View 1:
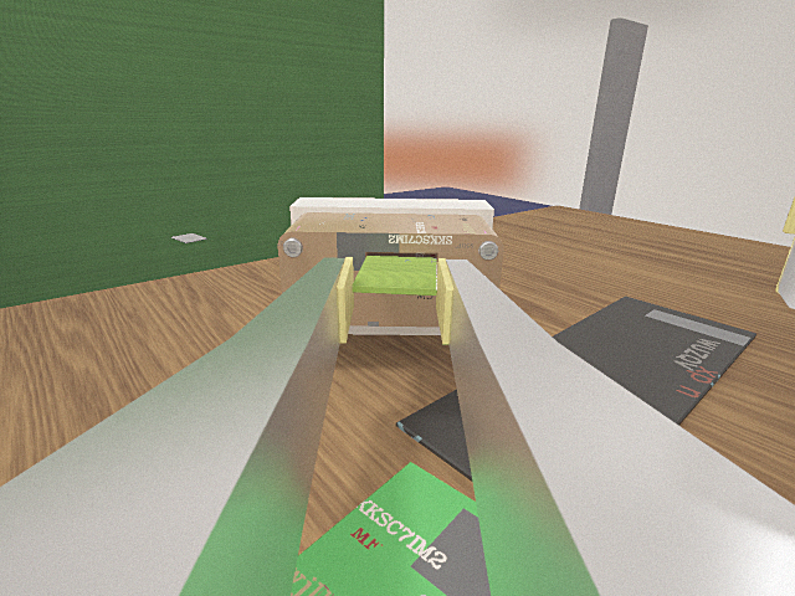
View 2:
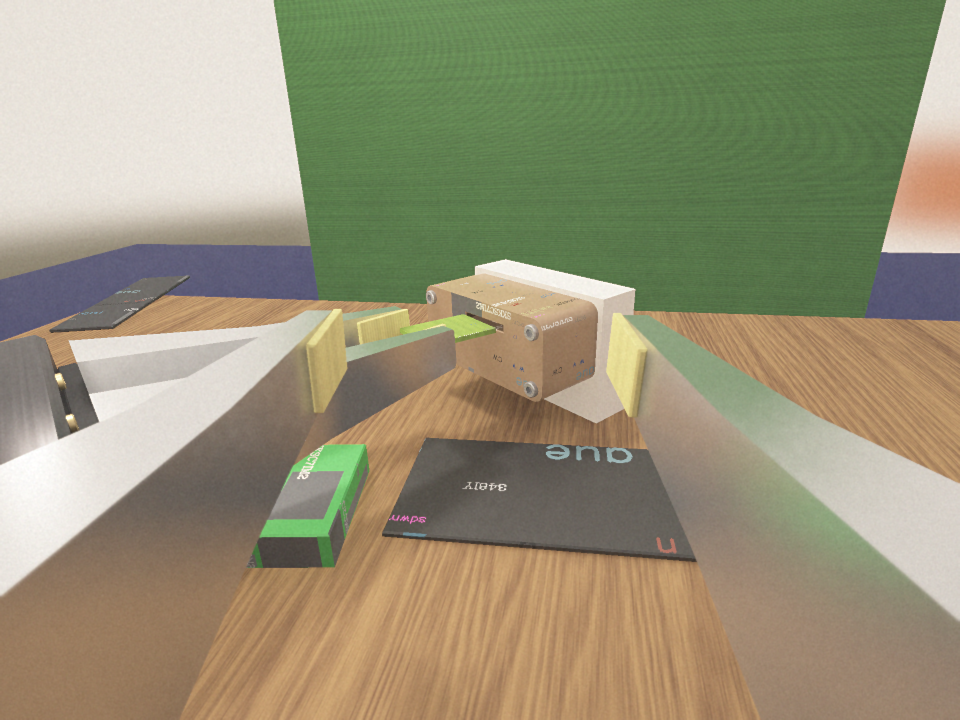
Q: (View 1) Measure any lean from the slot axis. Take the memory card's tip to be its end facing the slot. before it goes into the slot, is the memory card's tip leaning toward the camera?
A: no
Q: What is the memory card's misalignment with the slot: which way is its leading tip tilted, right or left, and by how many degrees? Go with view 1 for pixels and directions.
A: Right, 4 degrees
